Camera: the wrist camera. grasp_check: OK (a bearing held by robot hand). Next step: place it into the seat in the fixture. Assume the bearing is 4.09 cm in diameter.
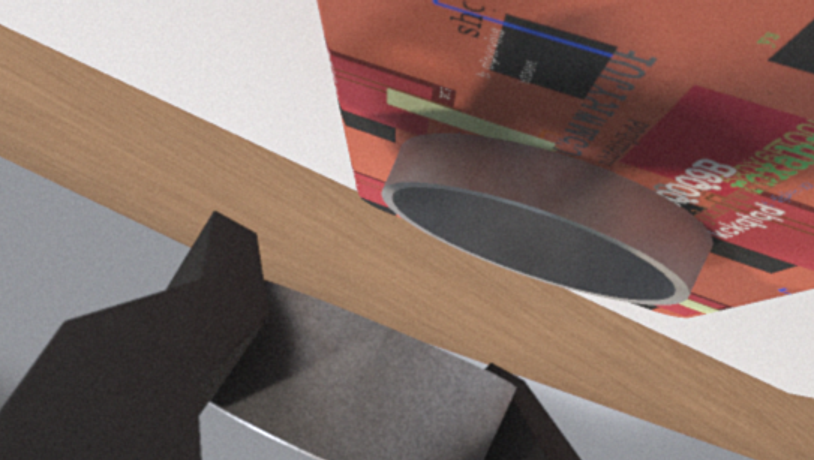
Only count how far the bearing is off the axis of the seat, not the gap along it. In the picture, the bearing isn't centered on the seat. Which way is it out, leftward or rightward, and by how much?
Leftward, 14.8 mm
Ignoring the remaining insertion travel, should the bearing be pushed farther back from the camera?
Yes.
